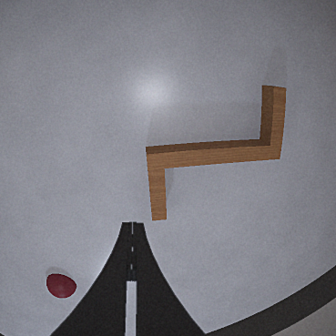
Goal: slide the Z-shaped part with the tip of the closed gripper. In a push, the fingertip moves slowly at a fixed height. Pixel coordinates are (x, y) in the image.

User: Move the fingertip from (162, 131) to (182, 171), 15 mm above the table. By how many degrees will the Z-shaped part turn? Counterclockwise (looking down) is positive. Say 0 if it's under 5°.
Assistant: 16
